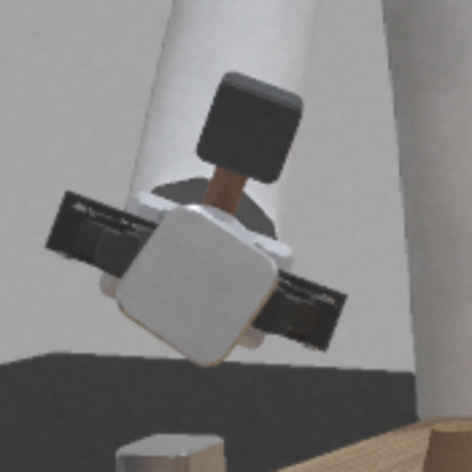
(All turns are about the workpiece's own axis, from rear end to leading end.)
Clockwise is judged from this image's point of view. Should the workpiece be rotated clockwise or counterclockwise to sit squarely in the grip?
Counterclockwise
